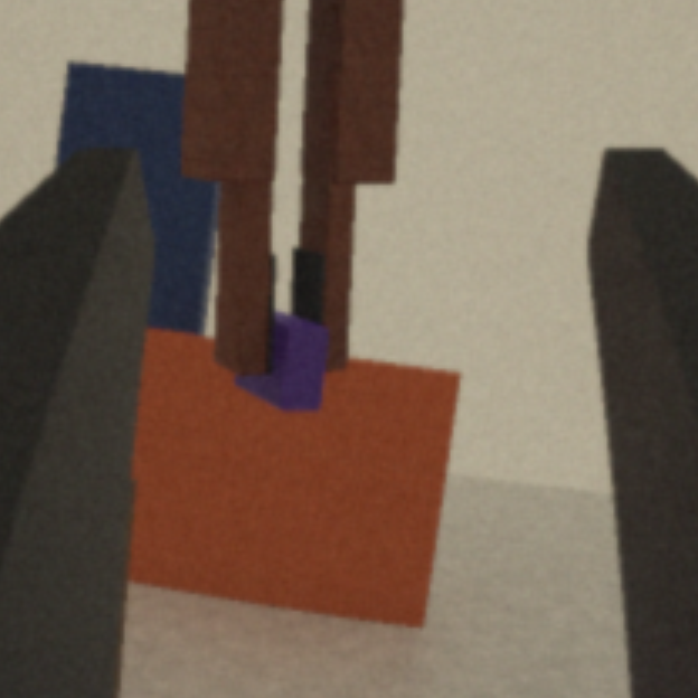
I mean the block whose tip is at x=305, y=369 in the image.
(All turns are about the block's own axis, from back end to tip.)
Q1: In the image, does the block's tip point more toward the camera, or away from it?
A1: toward
